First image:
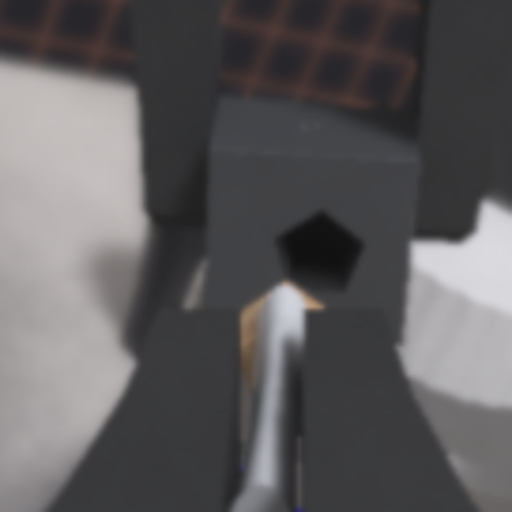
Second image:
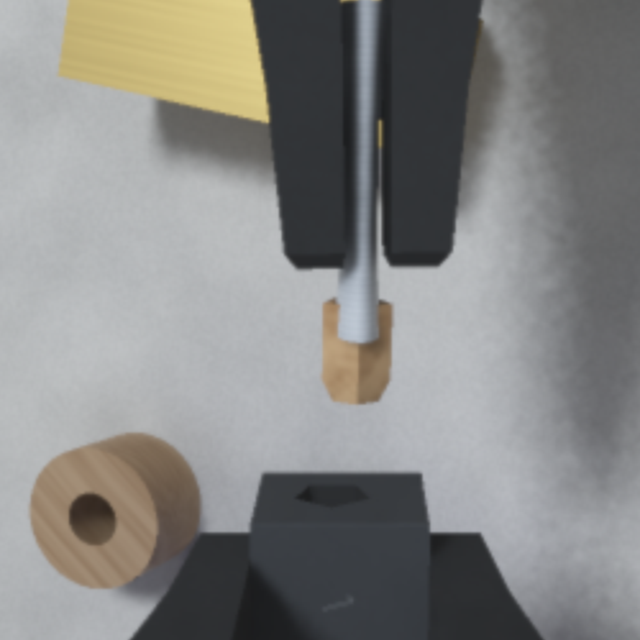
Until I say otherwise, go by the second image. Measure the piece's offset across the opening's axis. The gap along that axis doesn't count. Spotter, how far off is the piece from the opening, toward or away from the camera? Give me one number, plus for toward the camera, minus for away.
-1.5 mm

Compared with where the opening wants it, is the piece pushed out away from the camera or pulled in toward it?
Pushed out

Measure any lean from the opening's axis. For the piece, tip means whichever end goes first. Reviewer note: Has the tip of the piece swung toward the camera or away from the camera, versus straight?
The tip has swung 2° toward the camera.

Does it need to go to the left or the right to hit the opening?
left

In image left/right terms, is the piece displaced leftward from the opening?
No
